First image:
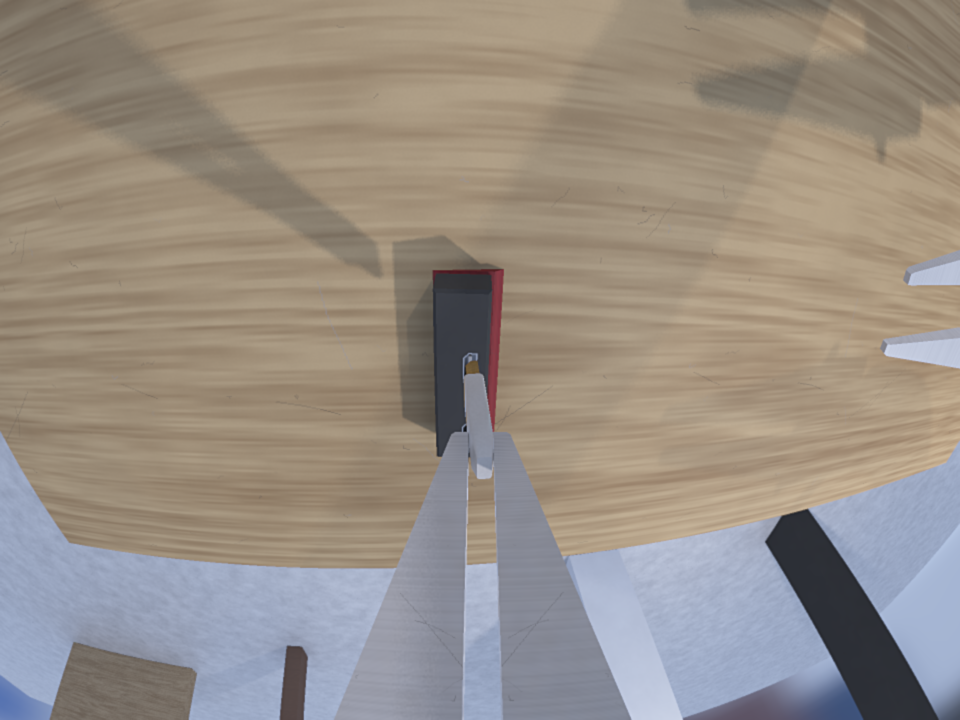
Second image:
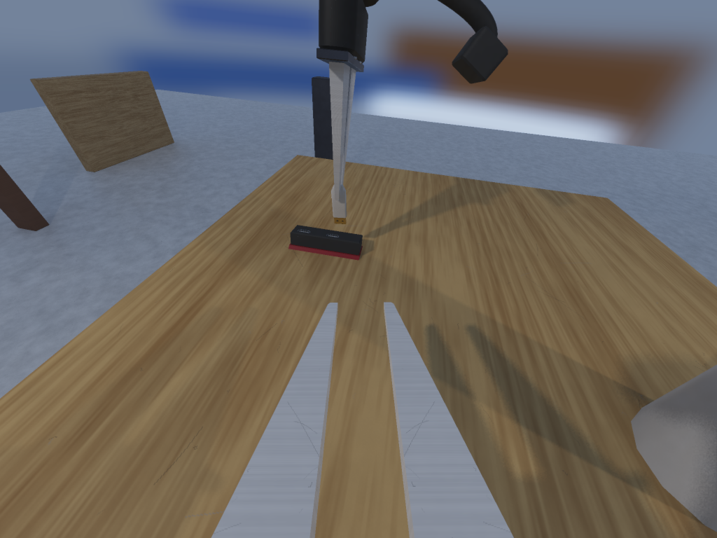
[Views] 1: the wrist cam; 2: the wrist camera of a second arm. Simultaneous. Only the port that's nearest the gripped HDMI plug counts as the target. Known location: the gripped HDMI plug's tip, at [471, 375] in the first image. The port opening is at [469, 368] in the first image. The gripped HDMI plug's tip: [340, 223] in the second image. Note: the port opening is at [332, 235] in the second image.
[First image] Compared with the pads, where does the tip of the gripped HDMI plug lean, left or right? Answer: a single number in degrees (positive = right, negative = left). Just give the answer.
-5
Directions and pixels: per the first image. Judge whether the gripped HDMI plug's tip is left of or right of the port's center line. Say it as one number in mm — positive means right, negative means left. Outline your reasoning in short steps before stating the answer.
Tip at [471, 375], port at [469, 368]
Gap along the axis ≈ 19.0 mm
Pushed straight in, it lands at [472, 350]
Its miss has a component of 1.8 px right
Scale that way ≈ 2.36 px/mm
Offset = 1.8 / 2.36 = 0.8 mm
So: 0.8
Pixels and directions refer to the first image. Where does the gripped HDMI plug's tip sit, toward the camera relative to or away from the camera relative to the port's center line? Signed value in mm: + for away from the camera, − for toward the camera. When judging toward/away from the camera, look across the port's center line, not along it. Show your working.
The first image: tip at [471, 375], port at [469, 368]
The second image: tip at [340, 223], port at [332, 235]
Let g be the gap along the axis, d the offset away from the first image's camera, and s the offset to the right in the first image
s ≈ 0.7 mm
In the first image it looks 2.4 mm out along the axis: 0.54 g + 0.84 d = 2.4
In the second image it looks 15.5 mm out along the axis: 0.89 g + 0.11 d - 0.45 s = 15.5
Solving: g = 18.9 mm, d = -9.3 mm
So: -9.3
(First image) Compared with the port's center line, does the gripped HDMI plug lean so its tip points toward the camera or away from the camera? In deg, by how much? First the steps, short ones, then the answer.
If it were straight, the gripped HDMI plug would be seen about 33° from end-on
It's seen about 38° from end-on
Its rear end leans 38 - 33 = 5° away from the camera, so its tip points toward the camera
So: Toward, 5°
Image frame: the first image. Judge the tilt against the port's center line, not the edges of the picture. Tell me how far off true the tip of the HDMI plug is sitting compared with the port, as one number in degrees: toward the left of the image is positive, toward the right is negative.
6°
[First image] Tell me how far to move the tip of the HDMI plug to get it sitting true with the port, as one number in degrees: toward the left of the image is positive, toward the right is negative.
-6°
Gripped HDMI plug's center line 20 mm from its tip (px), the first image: [476, 409]
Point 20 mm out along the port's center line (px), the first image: [469, 395]
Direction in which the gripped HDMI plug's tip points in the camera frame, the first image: [-0.10, -0.59, 0.80]
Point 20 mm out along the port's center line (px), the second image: [333, 220]
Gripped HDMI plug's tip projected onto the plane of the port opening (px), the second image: [339, 236]
